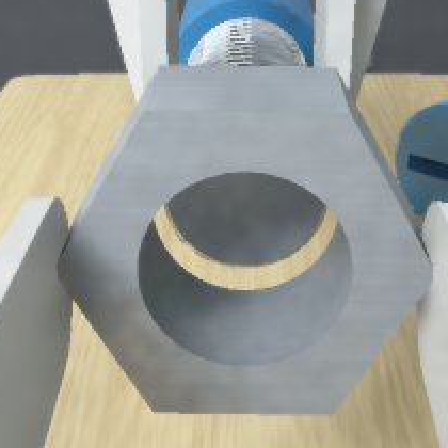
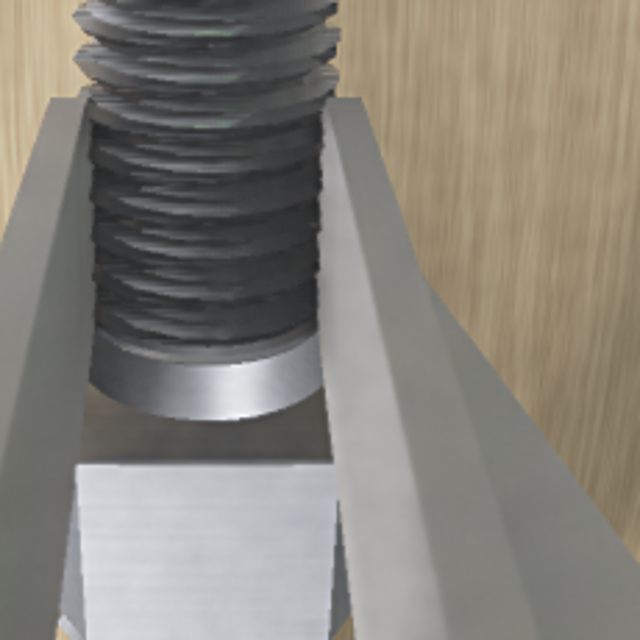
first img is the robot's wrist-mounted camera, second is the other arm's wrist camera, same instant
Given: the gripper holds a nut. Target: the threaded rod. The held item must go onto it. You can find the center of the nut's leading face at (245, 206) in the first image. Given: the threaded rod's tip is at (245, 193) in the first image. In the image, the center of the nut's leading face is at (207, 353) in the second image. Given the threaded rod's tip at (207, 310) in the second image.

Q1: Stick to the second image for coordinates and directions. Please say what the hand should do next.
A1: It's lined up and straight, so push it straight on.
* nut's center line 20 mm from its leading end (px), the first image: (245, 271)
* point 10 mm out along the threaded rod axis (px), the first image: (245, 222)
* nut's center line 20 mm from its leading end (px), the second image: (207, 521)
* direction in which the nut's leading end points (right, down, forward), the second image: [0.00, -0.93, -0.37]
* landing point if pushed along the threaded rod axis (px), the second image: (207, 310)
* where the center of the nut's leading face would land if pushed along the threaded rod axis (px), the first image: (245, 193)

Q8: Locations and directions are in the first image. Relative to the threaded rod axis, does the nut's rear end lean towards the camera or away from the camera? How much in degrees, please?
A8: 0°
